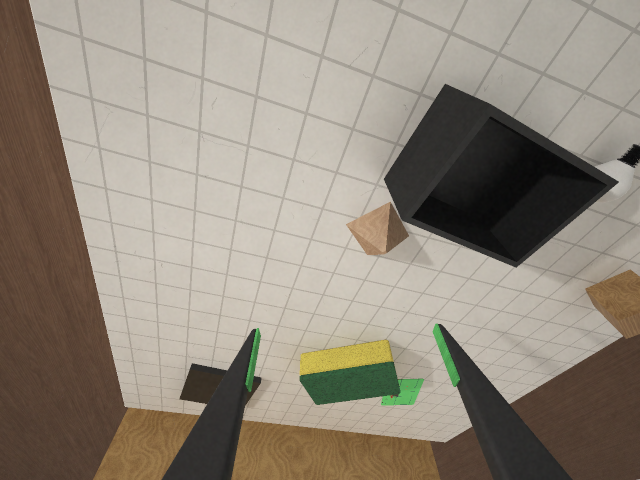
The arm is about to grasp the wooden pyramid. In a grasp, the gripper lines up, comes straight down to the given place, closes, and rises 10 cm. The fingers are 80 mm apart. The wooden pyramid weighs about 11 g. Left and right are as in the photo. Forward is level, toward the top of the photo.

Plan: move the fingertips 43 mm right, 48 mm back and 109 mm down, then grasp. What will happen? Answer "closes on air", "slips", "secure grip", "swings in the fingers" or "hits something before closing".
slips

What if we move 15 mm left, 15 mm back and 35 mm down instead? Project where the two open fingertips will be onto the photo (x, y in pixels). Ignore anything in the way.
(248, 295) and (382, 292)

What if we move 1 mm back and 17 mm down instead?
(265, 303) and (421, 299)

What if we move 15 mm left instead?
(226, 332) and (400, 327)

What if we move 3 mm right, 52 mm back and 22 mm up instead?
(272, 428) and (428, 425)

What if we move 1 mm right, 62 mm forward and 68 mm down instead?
(267, 147) and (421, 142)

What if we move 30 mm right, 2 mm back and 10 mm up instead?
(326, 353) and (509, 348)

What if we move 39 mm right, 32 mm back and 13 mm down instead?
(339, 343) and (480, 340)

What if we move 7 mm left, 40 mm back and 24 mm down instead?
(263, 336) and (393, 333)
